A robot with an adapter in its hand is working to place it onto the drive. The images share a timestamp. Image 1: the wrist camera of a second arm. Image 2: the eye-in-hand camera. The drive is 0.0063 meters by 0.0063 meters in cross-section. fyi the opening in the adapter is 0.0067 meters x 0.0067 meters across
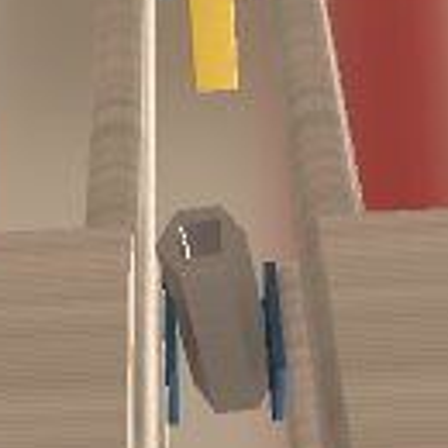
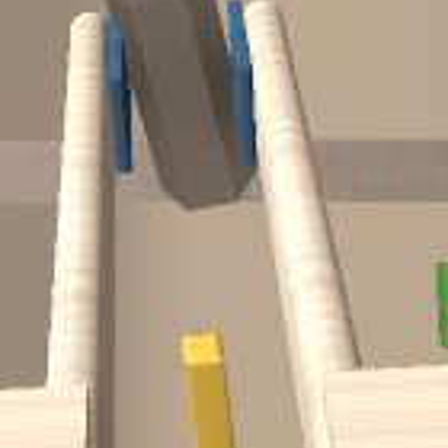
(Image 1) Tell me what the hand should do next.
Swing the adapter's rear end 6.9° left and 2.8° farther from the camera, pivoting on its leading end. Move the adapter 4 mm right and 2 mm farther from the camera. Then slide it straight on.
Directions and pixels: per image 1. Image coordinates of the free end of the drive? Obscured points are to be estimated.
[215, 78]
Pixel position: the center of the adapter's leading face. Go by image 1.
[199, 238]
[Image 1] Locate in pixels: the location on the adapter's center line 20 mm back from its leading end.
[220, 318]
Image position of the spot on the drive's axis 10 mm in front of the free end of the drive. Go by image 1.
[218, 124]
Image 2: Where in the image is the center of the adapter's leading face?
[209, 180]
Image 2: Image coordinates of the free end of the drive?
[203, 345]
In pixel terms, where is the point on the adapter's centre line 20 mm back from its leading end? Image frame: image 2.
[180, 72]
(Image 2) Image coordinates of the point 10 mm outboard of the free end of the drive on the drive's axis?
[197, 297]
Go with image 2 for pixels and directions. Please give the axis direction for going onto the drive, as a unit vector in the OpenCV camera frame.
[0.13, 0.89, 0.44]
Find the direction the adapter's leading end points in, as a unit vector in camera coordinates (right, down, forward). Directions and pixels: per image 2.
[0.25, 0.84, 0.47]
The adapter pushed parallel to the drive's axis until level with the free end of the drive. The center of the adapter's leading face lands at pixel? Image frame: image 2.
[229, 352]
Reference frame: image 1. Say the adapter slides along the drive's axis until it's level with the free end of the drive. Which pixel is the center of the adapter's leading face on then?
[188, 90]
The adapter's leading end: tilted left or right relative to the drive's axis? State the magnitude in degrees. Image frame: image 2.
6.9° right
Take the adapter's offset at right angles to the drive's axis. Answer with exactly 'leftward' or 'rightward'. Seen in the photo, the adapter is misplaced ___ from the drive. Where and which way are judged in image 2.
rightward
